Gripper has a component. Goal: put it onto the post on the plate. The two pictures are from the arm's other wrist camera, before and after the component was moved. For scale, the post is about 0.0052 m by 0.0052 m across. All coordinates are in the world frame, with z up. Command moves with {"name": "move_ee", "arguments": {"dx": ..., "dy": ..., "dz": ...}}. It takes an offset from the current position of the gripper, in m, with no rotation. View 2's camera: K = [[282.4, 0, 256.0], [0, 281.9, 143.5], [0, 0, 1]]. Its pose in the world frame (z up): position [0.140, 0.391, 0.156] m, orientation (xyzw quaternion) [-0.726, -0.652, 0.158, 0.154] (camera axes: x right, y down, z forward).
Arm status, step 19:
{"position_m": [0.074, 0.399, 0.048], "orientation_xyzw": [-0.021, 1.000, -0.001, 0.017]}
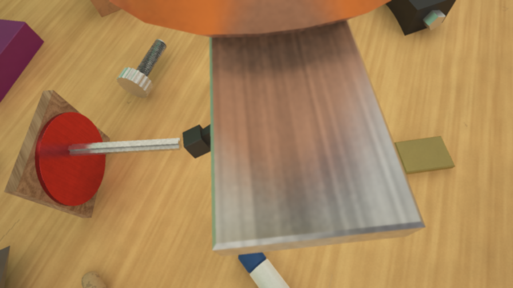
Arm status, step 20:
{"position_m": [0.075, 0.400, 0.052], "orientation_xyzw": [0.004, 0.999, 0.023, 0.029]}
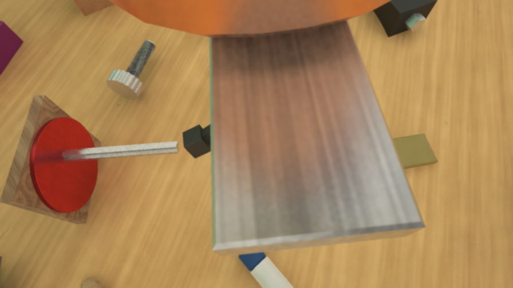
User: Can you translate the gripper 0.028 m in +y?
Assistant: {"name": "move_ee", "arguments": {"dx": 0.000, "dy": 0.028, "dz": 0.000}}
